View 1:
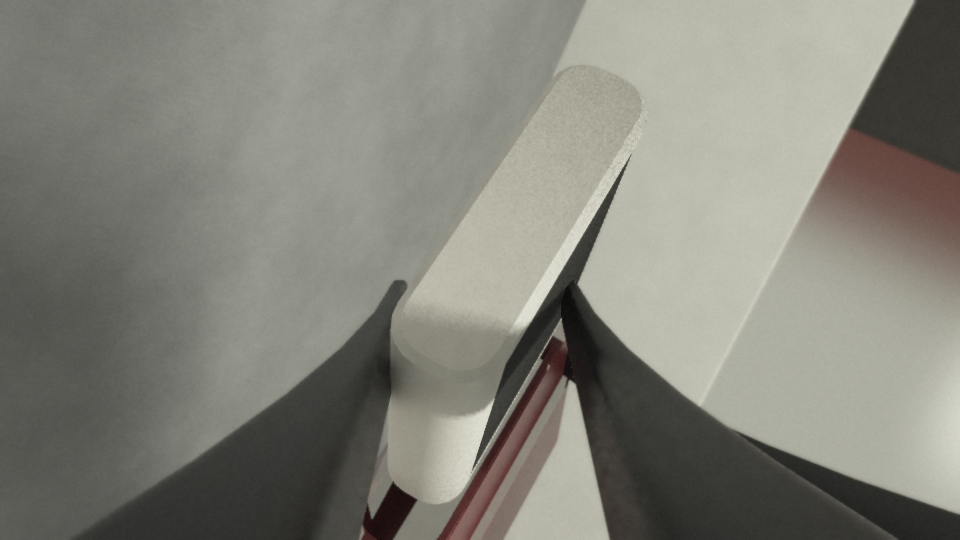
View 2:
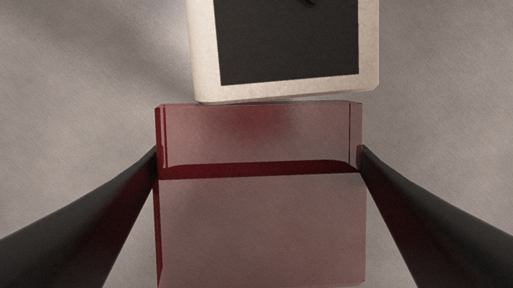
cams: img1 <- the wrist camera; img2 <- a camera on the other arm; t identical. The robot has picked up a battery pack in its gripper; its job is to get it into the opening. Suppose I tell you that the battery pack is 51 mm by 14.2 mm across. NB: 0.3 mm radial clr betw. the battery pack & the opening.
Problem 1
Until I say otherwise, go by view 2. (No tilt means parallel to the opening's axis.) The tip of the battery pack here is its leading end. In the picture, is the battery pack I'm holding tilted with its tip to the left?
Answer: No
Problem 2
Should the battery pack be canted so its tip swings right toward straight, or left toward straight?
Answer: Left
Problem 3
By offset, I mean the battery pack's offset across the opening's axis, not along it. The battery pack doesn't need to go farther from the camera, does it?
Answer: No, it doesn't.
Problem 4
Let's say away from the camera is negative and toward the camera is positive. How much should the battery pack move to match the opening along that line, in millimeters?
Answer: +1.1 mm
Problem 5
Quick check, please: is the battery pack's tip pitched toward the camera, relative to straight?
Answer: No
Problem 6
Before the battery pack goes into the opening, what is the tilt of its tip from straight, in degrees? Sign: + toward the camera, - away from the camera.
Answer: -8°
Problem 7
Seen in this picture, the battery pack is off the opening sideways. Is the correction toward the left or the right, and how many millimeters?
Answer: Toward the left, 8.3 mm
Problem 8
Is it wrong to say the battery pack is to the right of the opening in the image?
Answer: No
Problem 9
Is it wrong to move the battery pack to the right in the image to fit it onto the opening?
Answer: Yes
